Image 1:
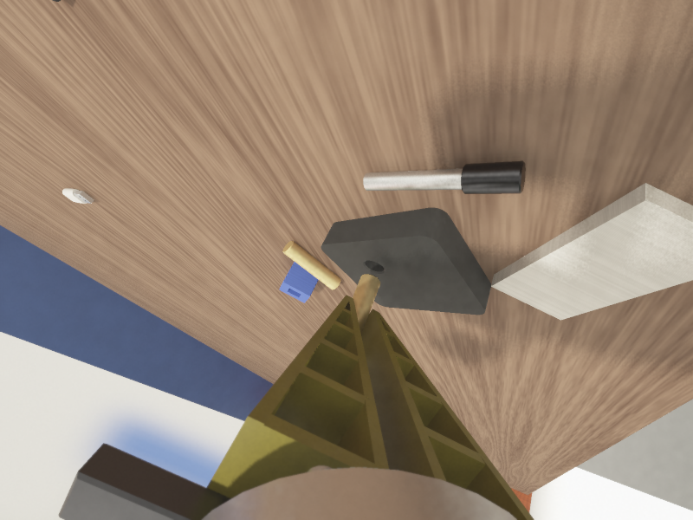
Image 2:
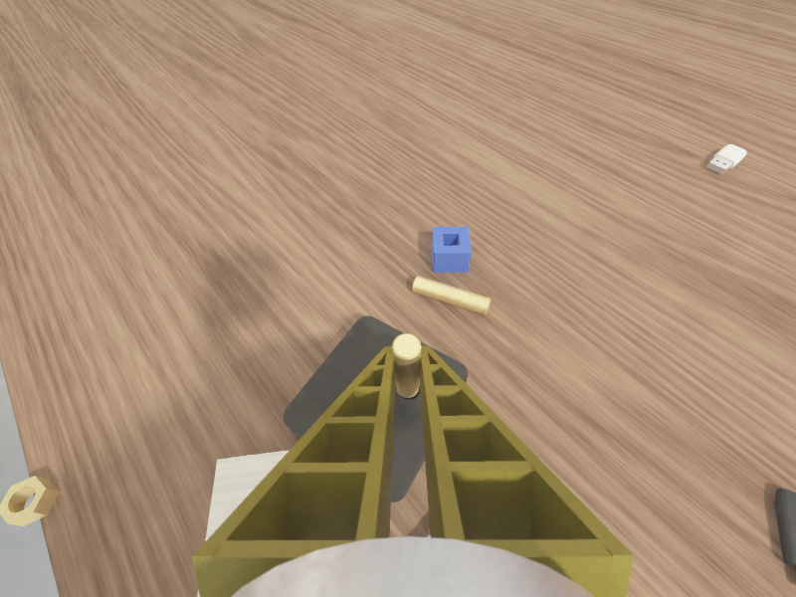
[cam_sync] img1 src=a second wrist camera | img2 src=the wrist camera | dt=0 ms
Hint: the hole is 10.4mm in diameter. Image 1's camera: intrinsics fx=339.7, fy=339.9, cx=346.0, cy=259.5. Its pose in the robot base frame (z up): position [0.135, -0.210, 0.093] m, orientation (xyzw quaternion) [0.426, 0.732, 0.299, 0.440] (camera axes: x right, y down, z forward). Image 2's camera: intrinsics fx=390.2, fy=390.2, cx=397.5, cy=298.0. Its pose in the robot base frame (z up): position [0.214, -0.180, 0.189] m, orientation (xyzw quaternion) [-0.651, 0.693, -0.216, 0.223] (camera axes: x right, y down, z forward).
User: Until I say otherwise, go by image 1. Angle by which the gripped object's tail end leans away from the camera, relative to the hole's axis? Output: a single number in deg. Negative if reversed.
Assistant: -5
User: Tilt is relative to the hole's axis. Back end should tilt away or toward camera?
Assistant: away
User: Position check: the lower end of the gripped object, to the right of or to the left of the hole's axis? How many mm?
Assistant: Right, 1.1 mm
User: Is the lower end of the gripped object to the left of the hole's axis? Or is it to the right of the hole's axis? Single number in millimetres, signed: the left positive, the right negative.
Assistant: -1.1
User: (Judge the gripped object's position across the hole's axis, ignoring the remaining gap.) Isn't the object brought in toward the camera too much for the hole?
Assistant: Yes
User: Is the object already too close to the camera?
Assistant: Yes
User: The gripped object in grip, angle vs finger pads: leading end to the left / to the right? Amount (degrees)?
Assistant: 0 deg
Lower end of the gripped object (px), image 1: (371, 279)
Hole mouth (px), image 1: (373, 267)
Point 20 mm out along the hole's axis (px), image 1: (359, 301)
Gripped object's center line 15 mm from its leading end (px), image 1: (360, 305)
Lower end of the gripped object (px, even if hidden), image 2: (407, 387)
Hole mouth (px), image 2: (408, 388)
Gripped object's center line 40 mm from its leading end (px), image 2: (406, 351)
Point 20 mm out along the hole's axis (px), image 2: (408, 369)
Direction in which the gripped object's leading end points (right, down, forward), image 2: [0.03, 0.52, 0.85]
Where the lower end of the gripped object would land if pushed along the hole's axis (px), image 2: (407, 394)
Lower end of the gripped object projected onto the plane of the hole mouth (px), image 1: (376, 265)
